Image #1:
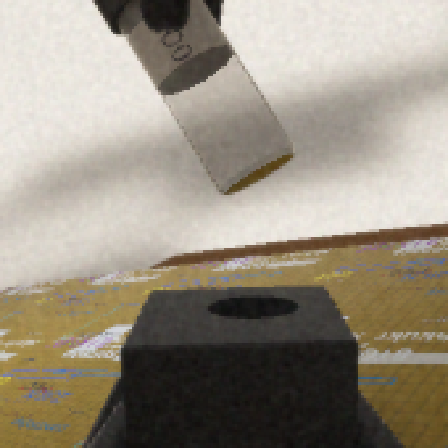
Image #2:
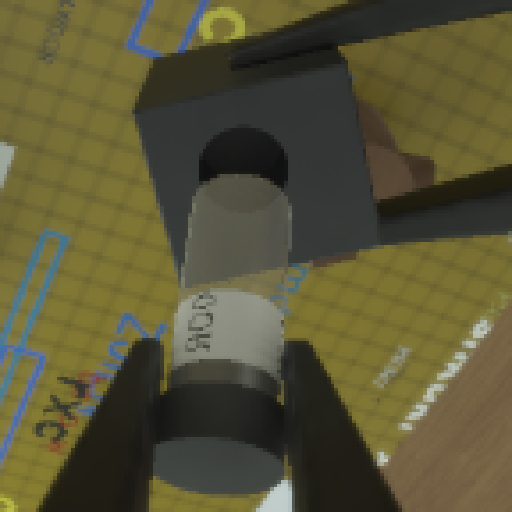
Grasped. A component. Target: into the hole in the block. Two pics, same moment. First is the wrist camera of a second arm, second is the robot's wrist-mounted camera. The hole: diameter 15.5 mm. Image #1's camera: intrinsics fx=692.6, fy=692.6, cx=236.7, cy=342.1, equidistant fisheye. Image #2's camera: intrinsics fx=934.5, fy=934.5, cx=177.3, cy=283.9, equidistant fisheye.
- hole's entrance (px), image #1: [253, 306]
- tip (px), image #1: [259, 174]
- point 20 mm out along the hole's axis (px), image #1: [249, 187]
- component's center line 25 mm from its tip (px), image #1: [184, 51]
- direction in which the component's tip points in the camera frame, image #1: [0.50, 0.86, 0.06]
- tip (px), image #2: [242, 203]
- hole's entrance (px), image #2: [243, 170]
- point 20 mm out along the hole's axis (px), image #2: [246, 208]
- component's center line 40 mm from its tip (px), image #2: [216, 449]
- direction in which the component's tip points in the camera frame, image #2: [0.12, -0.81, 0.57]
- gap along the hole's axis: 22 mm
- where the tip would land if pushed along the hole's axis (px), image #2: [239, 161]
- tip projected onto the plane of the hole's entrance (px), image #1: [262, 306]

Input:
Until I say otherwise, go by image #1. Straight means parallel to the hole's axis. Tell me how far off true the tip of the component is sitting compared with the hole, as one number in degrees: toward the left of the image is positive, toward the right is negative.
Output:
-29°

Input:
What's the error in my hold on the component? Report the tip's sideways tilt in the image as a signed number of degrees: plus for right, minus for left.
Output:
29°

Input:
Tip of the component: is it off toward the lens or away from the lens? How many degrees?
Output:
Toward the lens, 12°

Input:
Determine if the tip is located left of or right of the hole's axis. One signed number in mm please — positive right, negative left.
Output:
+2

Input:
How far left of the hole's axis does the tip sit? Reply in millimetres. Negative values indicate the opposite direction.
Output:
-2
